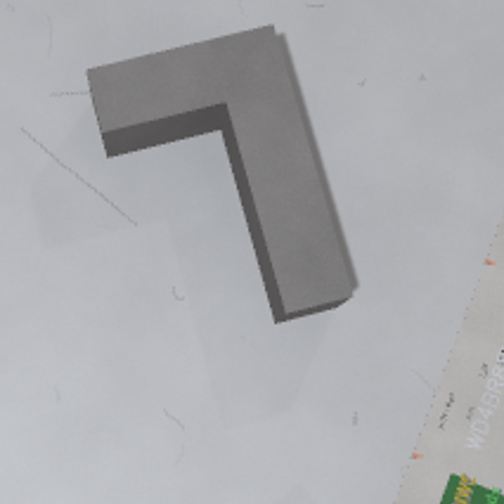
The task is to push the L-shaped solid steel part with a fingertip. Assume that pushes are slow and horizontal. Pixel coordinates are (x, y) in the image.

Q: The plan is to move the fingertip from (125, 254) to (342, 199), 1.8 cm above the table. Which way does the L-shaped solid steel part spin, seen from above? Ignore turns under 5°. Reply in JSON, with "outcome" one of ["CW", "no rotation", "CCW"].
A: {"outcome": "CCW"}
